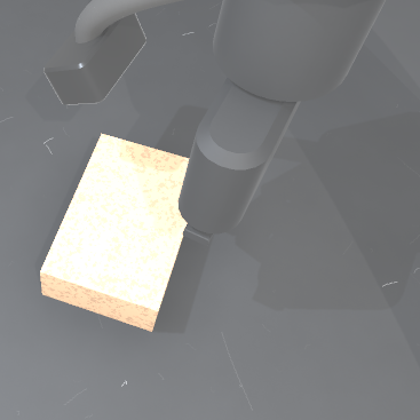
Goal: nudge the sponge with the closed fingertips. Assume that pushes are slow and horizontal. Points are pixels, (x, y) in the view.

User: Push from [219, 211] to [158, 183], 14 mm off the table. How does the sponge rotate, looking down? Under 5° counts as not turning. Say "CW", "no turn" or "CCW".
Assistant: CCW
